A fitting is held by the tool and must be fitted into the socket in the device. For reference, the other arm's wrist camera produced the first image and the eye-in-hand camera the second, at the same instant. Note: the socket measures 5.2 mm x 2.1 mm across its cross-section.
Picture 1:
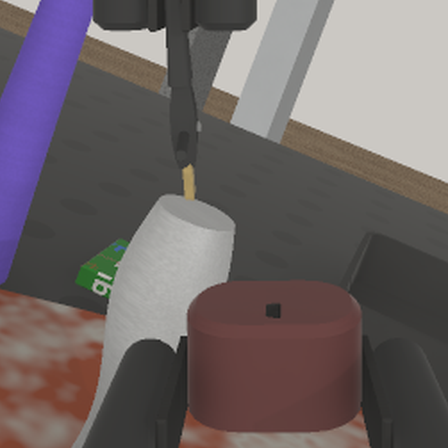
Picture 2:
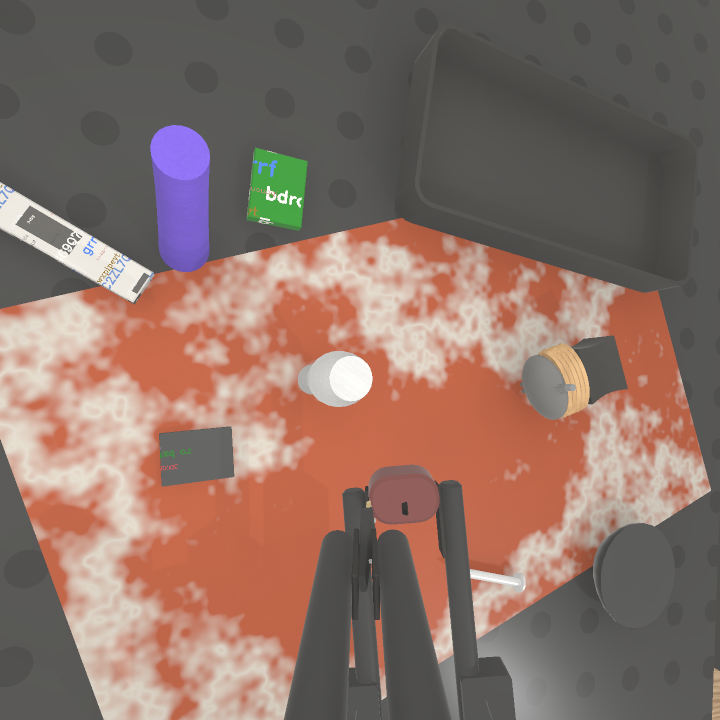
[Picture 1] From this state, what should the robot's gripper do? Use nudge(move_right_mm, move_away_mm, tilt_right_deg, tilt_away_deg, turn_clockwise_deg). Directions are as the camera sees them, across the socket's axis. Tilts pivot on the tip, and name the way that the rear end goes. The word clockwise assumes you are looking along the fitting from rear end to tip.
nudge(13.1, -8.1, 4, 5, 3)
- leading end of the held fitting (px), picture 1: (190, 195)
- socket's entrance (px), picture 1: (273, 310)
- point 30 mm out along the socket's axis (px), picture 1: (273, 120)
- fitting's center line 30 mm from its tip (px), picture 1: (175, 15)
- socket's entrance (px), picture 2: (404, 508)
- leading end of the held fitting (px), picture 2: (369, 506)
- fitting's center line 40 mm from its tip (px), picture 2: (363, 569)
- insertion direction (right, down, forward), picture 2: [0.01, -0.02, 1.00]
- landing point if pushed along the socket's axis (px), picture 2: (368, 492)
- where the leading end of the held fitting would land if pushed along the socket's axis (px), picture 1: (191, 290)
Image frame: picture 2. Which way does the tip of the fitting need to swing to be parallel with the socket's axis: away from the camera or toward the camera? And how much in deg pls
away, 4.7°
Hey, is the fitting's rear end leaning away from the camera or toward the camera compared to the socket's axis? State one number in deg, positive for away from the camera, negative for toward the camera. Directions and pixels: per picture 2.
4.7
